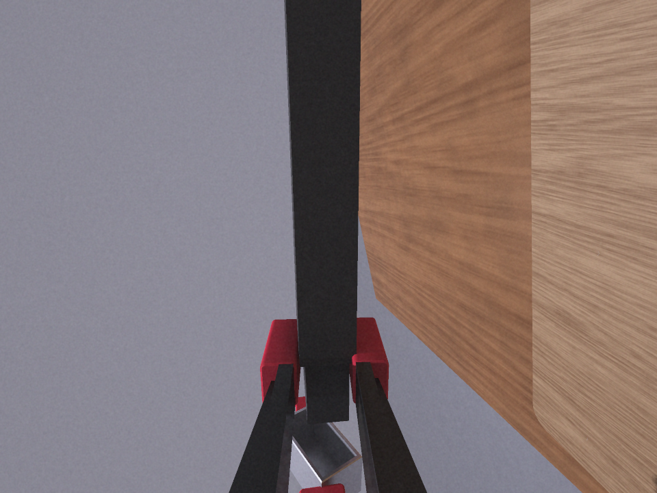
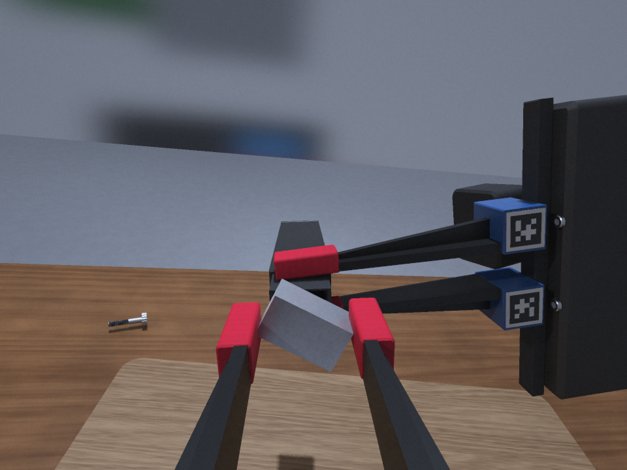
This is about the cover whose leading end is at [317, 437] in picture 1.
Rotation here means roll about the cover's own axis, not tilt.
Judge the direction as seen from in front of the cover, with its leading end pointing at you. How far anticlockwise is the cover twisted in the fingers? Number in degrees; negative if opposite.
28.3
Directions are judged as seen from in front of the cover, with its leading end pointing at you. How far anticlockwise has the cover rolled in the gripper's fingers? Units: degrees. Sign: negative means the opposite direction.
28.3
